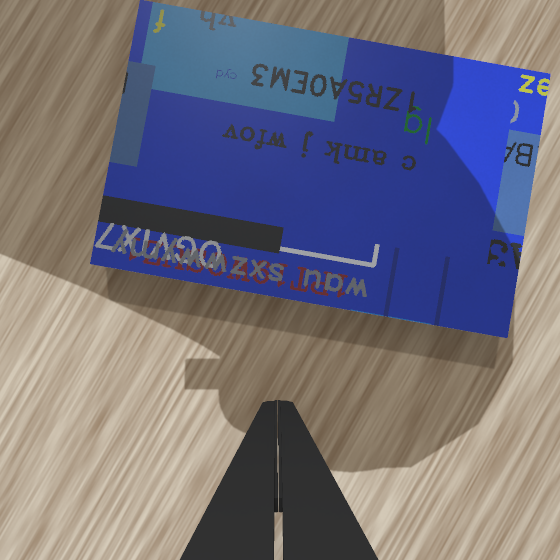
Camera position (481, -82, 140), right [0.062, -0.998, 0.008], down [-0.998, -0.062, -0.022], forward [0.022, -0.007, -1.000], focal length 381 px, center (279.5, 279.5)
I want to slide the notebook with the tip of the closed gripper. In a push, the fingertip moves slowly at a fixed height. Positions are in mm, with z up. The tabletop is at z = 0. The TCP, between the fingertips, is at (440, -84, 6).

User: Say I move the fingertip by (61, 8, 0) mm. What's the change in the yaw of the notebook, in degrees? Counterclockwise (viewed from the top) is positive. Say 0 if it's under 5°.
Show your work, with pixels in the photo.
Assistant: The push goes from (277, 405) to (264, 231).
In the photo, it goes mostly up.
The center of mass is at (320, 173).
The push's line passes left of the center of mass.
Pushing up, left of the center of mass, turns it clockwise.
Answer: -10
